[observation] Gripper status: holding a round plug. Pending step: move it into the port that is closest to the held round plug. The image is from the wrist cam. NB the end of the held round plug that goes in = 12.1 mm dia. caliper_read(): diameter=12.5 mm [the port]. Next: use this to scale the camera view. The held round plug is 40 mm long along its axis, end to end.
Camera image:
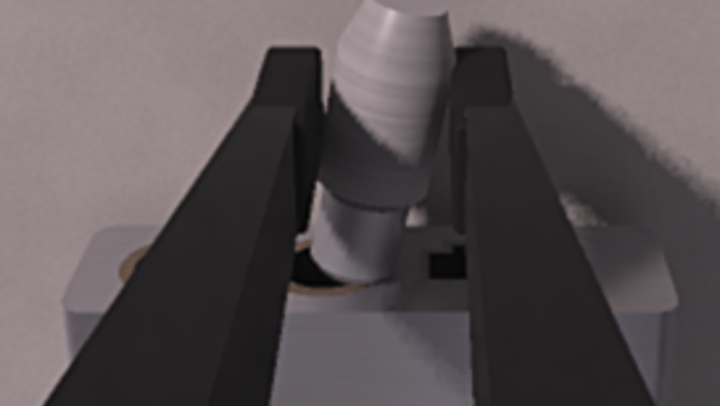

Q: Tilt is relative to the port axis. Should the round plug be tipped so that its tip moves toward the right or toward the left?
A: Its tip should move toward the right.
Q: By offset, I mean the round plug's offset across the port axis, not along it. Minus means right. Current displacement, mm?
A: -3.7 mm
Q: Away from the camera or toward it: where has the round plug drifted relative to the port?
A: Toward it
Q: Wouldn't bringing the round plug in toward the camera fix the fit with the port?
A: No
